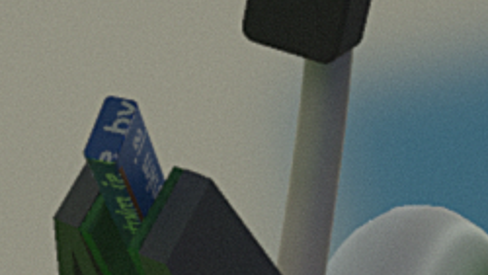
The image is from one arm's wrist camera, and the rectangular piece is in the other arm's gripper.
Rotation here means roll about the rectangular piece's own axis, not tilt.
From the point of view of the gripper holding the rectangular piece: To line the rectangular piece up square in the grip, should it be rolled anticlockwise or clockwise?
Anticlockwise

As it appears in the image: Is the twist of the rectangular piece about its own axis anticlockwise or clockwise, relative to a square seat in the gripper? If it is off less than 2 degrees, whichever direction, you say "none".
Anticlockwise

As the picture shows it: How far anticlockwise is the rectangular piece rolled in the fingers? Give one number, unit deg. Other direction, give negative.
9
